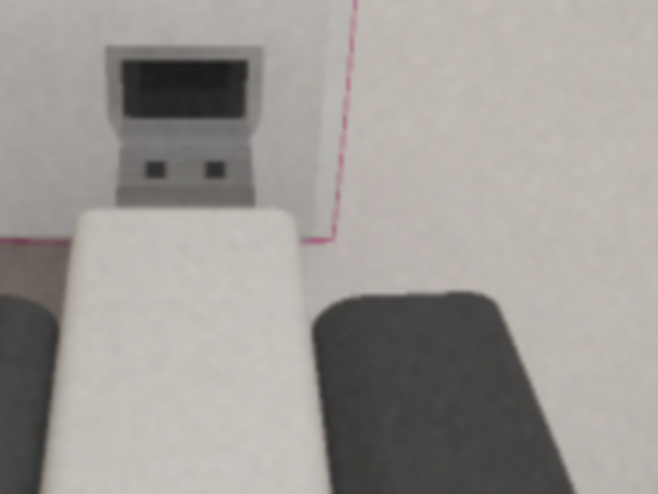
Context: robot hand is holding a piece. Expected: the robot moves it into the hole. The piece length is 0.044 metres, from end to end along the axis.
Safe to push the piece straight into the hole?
Yes. It's lined up and straight, so guide it straight in.

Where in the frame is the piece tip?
(185, 162)

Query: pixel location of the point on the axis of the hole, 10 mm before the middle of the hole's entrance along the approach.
(184, 195)

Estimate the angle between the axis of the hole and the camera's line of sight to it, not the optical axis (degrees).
33°

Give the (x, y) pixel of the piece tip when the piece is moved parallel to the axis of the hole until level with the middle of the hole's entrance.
(185, 107)
